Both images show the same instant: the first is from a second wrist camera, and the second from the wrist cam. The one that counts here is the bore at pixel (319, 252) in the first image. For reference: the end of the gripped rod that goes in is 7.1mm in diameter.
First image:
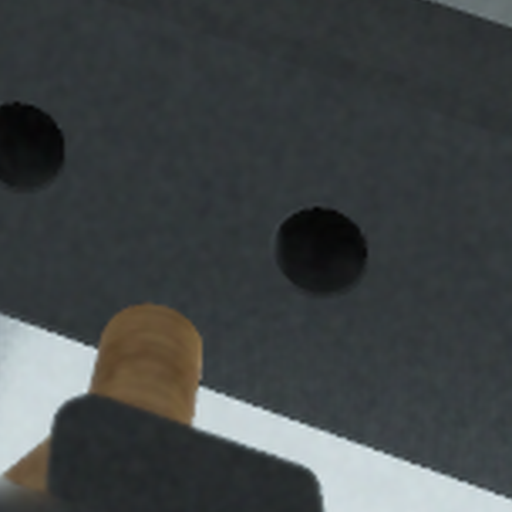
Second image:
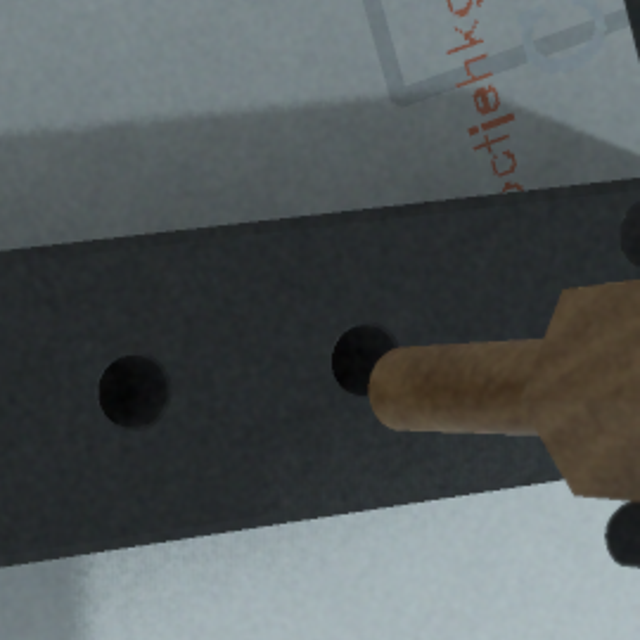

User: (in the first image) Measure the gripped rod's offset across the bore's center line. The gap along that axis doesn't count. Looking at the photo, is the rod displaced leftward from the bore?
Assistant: Yes

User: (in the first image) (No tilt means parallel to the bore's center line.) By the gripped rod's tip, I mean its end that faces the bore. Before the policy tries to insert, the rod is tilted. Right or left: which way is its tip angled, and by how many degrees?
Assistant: Left, 7 degrees
